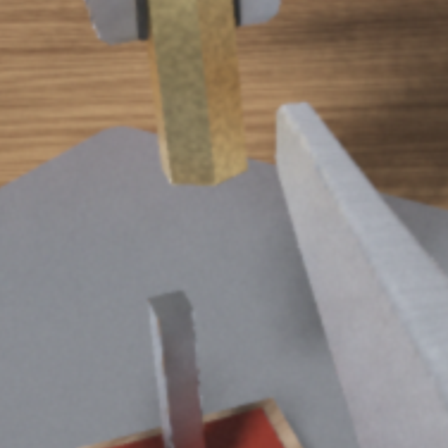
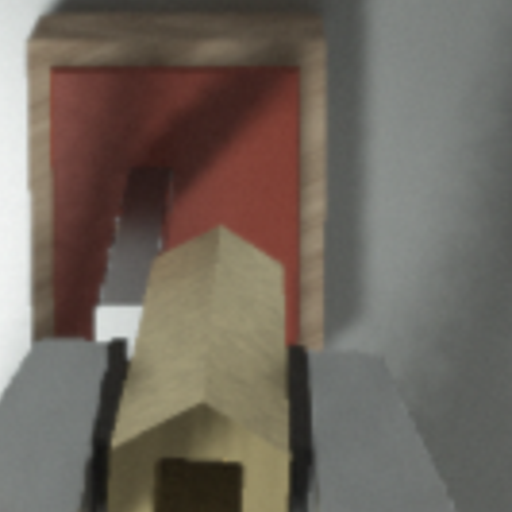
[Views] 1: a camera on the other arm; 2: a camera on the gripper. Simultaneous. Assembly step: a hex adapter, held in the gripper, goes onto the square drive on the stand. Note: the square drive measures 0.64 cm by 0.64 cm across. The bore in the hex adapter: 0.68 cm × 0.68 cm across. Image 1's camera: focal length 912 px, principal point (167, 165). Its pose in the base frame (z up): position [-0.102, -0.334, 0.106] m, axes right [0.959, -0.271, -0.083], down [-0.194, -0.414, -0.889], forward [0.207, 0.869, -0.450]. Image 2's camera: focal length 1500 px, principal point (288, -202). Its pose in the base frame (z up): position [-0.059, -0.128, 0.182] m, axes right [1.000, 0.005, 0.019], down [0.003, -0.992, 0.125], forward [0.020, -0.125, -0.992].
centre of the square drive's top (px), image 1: (170, 304)
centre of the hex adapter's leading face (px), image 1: (204, 170)
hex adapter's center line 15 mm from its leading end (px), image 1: (195, 87)
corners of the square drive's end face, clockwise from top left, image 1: (147, 298), (183, 289), (194, 310), (157, 319)
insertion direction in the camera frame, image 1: [0.08, 0.89, 0.45]
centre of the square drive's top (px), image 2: (124, 333)
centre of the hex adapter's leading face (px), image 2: (216, 298)
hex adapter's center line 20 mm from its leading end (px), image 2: (209, 376)
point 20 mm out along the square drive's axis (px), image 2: (107, 426)
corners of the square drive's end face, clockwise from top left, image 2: (96, 307), (151, 306), (152, 359), (97, 359)
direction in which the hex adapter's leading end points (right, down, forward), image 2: [-0.02, -0.02, 1.00]
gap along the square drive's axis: 16.9 mm
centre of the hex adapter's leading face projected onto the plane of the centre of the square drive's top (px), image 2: (220, 231)
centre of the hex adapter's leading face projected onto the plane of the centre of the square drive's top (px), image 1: (210, 253)
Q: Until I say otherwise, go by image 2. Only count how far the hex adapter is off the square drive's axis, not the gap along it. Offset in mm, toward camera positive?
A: 13.5 mm
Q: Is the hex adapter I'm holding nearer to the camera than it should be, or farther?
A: It's nearer than it should be.
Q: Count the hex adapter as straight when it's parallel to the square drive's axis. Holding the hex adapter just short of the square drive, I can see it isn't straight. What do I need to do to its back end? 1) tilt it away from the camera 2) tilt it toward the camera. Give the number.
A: 1
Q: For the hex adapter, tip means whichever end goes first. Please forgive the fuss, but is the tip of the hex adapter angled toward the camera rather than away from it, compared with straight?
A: No
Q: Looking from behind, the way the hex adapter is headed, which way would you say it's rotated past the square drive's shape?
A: Clockwise.
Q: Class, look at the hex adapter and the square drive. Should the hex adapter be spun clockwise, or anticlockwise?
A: anticlockwise
